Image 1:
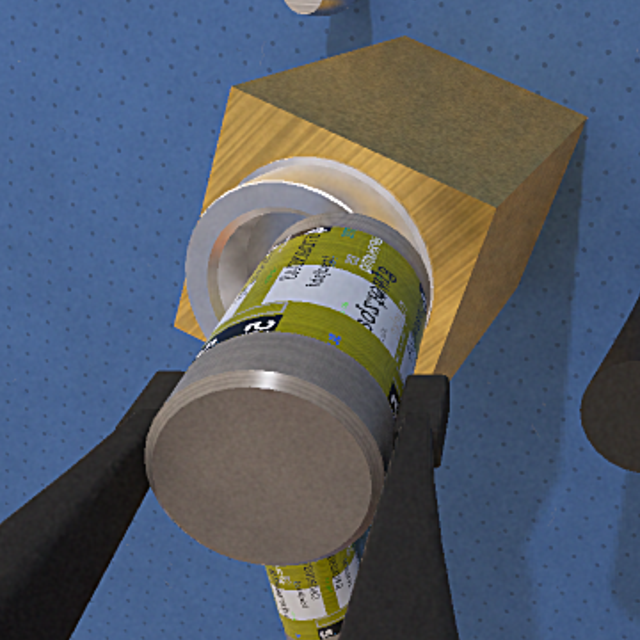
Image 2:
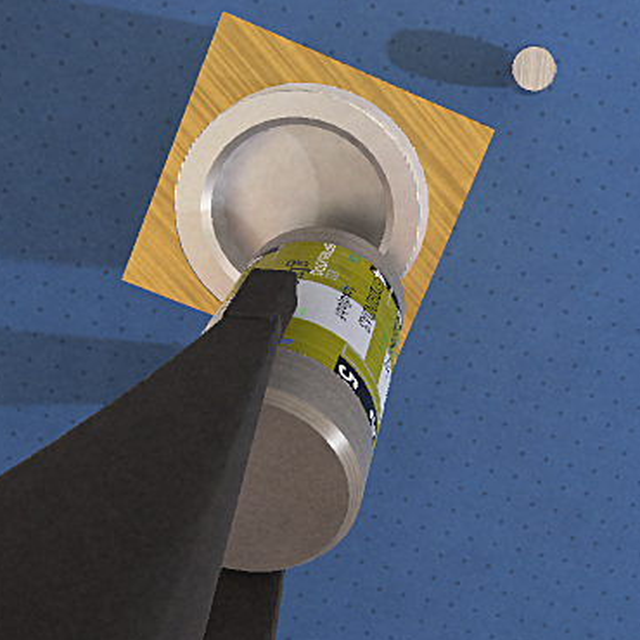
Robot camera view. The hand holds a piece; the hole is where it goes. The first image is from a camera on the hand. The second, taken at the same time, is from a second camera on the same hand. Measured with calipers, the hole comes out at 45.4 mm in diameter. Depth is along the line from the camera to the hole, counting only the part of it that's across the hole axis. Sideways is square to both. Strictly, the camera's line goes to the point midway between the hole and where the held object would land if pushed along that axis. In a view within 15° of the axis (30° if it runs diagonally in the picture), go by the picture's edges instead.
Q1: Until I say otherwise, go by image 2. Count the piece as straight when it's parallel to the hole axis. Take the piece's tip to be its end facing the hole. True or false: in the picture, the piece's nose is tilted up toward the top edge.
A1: True
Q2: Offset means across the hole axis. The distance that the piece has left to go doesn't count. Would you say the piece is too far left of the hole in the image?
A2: No
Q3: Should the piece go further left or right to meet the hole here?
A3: left
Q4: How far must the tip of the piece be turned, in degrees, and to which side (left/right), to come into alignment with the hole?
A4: 5 degrees, left
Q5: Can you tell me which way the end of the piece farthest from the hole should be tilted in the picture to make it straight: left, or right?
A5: Right
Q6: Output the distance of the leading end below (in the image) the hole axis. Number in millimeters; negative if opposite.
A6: 21
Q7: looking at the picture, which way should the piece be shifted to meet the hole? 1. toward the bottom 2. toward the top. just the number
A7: 2
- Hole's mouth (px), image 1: (290, 296)
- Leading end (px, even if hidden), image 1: (348, 286)
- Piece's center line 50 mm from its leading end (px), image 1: (299, 397)
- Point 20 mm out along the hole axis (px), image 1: (250, 326)
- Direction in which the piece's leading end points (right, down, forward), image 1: [0.01, -0.40, 0.92]
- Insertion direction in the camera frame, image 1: [0.25, -0.32, 0.91]
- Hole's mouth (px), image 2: (298, 213)
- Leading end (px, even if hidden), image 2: (325, 299)
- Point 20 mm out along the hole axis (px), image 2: (285, 223)
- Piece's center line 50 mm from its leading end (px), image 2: (278, 408)
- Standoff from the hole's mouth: 8 mm
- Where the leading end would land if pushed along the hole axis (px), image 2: (328, 292)
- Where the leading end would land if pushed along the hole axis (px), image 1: (361, 275)
